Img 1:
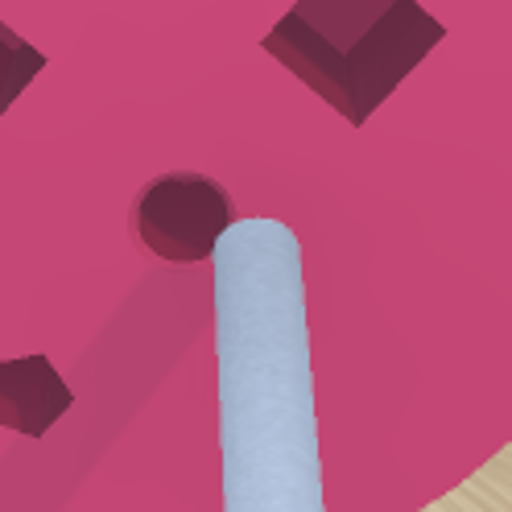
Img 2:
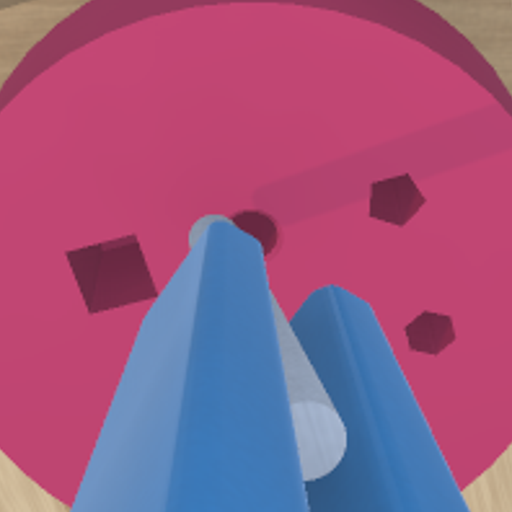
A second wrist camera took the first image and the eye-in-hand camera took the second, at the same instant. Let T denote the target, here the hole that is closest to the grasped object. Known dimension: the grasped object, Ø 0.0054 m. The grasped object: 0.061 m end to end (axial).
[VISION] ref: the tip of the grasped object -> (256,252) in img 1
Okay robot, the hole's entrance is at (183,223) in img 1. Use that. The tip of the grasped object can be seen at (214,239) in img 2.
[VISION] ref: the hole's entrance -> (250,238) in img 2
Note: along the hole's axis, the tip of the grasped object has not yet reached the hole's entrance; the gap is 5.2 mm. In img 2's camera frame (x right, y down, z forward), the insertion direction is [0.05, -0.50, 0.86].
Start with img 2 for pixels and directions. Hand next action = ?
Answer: Swing the grasped object's rear end 6.6° left and 14.5° to the far side, pivoting on its tip. Move the grasped object 4.0 mm right and 2.4 mm to the far side. Then guide it straight in.
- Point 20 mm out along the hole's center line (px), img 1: (177,349)
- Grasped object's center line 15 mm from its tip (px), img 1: (267,411)
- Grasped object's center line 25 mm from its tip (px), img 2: (240,298)
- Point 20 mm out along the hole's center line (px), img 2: (250,329)
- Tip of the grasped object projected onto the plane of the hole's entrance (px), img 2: (215,218)
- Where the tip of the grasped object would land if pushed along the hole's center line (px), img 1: (255,223)
